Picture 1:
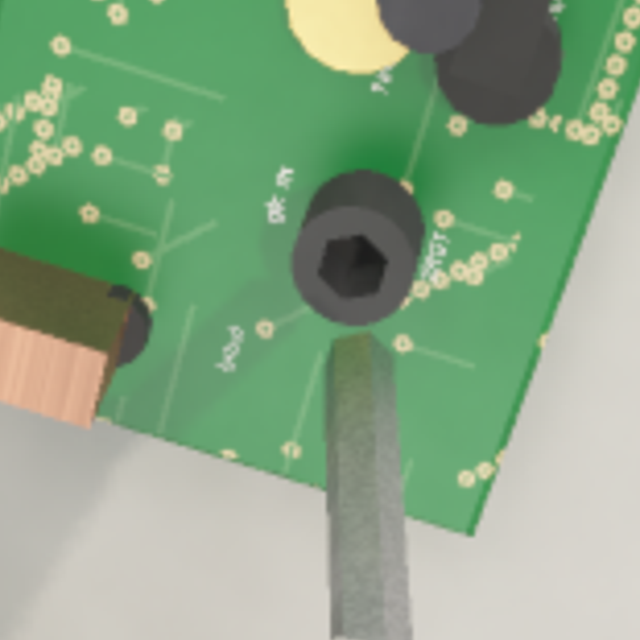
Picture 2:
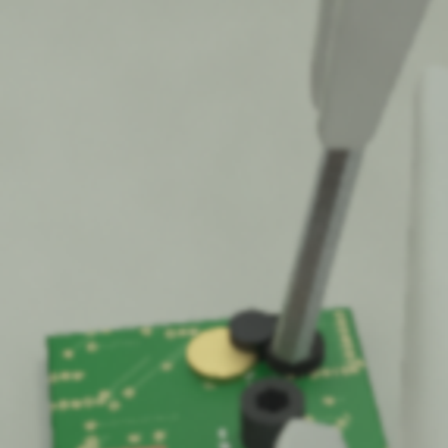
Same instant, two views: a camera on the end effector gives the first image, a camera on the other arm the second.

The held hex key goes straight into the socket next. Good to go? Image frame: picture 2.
Not yet. Tilt the held hex key's tail end 10° left and 3° farther from the camera, pivoting on its tip. Move the held hex key 1.9 mm left and 1.1 mm farther from the camera. Then guide it straight in.
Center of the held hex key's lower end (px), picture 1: x=358, y=359
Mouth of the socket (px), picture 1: x=352, y=267
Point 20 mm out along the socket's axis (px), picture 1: x=304, y=426
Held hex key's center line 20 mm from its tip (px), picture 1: x=368, y=583
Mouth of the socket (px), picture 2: x=272, y=400
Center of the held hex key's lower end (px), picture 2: x=290, y=350
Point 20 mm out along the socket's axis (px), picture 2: x=270, y=254
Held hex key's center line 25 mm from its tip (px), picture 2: x=339, y=162
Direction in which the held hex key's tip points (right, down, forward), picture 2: [-0.21, 0.67, 0.71]
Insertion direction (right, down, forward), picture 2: [-0.03, 0.72, 0.70]
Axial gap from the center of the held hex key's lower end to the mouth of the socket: 8.2 mm
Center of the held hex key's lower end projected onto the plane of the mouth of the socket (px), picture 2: x=290, y=407
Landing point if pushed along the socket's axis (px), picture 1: x=374, y=297
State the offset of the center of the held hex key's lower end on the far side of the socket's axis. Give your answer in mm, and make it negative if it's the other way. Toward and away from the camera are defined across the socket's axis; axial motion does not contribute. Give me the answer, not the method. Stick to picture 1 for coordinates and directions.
1.4
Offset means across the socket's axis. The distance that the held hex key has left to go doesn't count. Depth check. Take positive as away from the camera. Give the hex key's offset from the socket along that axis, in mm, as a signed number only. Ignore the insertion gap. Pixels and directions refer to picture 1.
+1.4
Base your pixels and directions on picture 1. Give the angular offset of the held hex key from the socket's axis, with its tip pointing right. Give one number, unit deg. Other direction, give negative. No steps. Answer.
-10
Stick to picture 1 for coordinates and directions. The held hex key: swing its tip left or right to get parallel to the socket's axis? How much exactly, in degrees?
Right, 10°
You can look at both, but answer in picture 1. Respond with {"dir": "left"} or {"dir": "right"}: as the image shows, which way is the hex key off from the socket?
{"dir": "right"}
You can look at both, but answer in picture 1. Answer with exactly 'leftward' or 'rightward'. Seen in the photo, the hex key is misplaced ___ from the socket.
rightward
